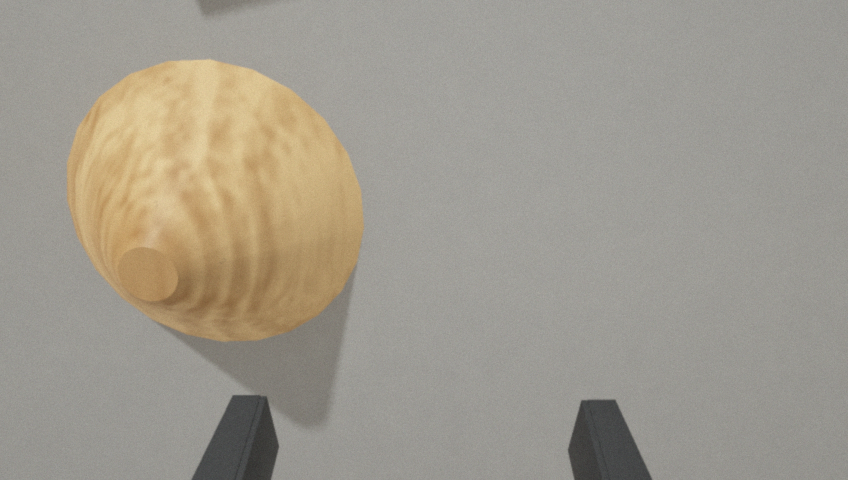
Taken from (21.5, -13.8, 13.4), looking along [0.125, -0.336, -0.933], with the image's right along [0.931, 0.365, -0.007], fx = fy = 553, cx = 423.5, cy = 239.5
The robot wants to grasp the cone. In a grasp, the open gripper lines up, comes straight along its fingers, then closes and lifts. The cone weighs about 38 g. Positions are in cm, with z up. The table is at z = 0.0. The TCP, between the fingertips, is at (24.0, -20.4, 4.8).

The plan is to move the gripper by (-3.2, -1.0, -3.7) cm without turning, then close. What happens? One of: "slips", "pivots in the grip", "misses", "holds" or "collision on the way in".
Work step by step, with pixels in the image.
Open fingertips: (179, 314) and (405, 317)
Their height above the table: 1.1 cm
Way in: a finger hits the cone at (158, 314).
Answer: collision on the way in

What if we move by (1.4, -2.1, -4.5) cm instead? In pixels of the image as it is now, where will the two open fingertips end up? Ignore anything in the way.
(341, 385) and (543, 387)

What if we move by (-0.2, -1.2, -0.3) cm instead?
(253, 455) and (535, 459)
